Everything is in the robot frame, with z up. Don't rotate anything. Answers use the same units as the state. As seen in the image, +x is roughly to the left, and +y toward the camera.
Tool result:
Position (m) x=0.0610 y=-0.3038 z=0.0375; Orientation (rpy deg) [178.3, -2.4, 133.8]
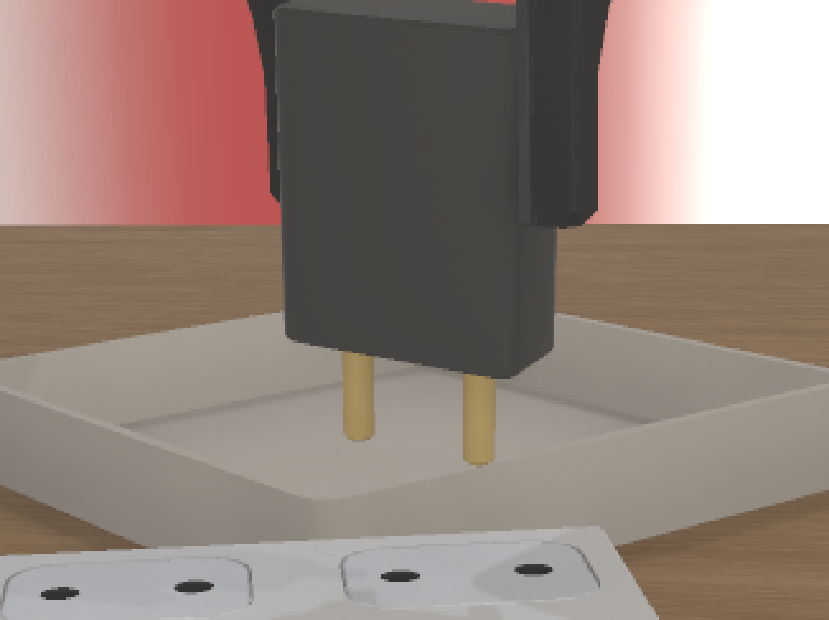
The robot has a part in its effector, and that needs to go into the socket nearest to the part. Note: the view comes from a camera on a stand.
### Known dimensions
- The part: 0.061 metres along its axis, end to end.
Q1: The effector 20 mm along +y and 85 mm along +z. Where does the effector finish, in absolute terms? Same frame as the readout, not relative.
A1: x=0.0610 y=-0.2838 z=0.1225
